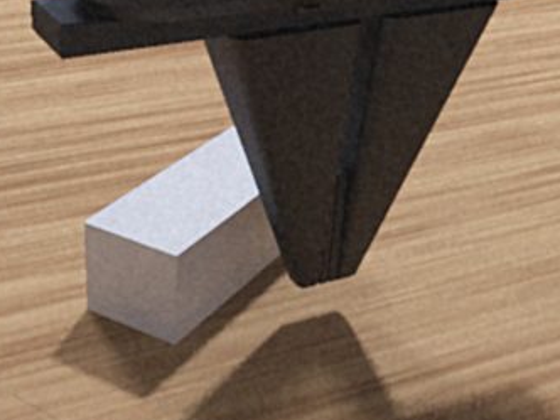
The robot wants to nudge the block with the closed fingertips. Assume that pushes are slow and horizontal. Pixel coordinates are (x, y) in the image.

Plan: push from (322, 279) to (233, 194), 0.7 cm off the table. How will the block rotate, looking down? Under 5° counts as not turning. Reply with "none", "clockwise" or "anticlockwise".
anticlockwise
